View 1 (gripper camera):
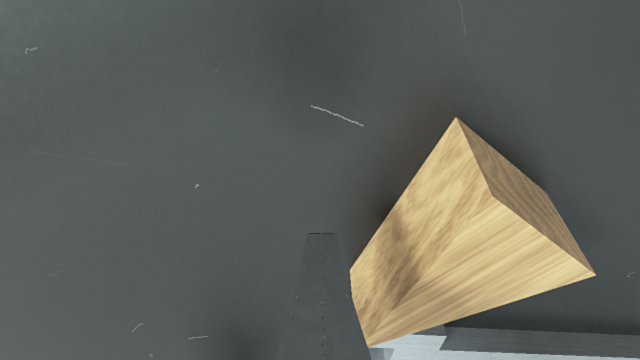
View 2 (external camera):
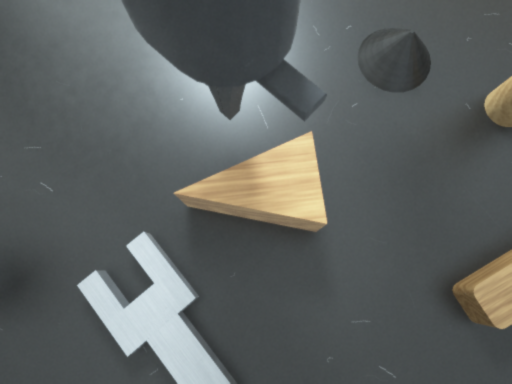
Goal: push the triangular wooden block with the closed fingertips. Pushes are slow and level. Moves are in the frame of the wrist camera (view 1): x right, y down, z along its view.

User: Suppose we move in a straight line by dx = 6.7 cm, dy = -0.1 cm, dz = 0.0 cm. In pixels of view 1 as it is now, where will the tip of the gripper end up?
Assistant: (534, 237)

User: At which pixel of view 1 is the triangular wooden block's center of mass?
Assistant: (457, 238)

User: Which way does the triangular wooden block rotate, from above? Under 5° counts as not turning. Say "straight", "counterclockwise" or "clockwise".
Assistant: clockwise

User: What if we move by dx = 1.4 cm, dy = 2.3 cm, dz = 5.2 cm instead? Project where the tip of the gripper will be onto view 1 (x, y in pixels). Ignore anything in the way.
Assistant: (354, 276)

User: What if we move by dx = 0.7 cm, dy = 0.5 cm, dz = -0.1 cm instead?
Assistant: (344, 256)

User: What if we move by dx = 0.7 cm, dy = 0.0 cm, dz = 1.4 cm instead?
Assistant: (341, 234)

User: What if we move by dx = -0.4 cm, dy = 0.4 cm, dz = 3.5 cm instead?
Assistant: (310, 238)

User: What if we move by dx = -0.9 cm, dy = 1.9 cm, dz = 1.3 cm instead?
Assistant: (295, 291)
